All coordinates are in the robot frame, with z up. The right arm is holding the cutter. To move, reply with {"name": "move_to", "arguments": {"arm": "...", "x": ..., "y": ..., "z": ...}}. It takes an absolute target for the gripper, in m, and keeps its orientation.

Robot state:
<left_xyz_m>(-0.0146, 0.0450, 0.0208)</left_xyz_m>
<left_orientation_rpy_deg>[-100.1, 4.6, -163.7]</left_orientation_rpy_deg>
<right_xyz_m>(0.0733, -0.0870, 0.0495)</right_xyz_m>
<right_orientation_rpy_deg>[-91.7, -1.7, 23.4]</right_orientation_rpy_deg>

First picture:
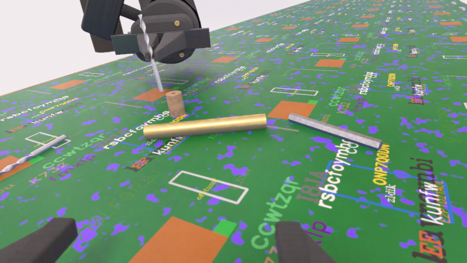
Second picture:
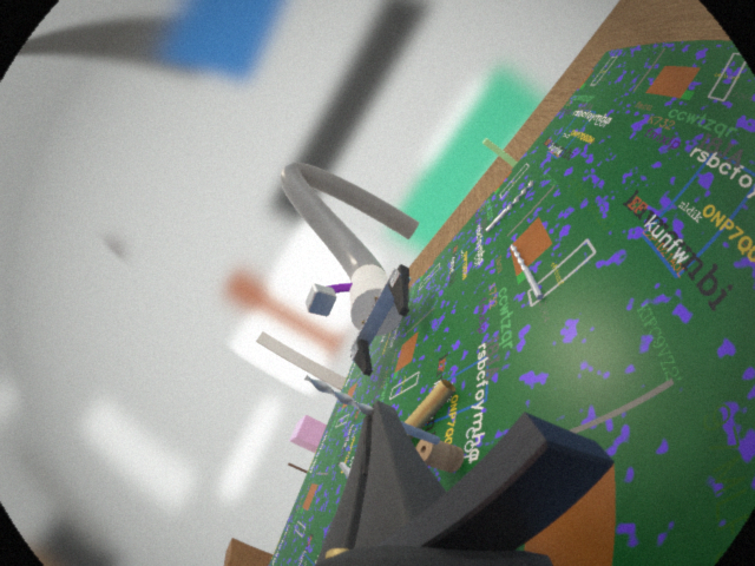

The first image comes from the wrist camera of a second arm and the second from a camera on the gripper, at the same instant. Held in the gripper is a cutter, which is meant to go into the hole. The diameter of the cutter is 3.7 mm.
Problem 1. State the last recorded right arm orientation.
[-91.7, -1.7, 23.4]
